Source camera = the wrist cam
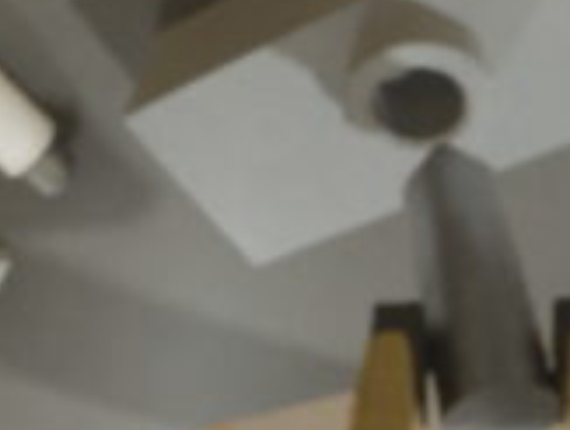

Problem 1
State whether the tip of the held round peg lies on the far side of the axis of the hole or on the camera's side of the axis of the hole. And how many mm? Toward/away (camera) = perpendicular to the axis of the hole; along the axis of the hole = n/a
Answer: 5.2 mm to the far side
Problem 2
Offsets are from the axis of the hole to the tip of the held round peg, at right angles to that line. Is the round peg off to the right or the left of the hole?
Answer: It's off to the right.
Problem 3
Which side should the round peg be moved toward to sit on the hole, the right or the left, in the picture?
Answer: left
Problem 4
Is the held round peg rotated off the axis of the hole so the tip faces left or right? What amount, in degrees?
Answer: 5° left
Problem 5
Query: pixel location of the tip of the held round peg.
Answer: (442, 154)
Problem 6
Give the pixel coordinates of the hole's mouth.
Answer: (419, 109)
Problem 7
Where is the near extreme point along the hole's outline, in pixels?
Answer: (416, 70)
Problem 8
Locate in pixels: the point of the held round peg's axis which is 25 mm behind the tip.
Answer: (461, 242)
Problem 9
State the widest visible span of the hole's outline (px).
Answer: 94
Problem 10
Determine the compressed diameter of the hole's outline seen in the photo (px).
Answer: 74
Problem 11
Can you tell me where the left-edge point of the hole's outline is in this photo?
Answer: (372, 111)
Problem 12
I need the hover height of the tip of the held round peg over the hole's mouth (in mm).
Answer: 9.0
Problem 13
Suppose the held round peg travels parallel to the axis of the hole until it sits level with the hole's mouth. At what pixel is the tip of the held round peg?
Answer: (440, 127)
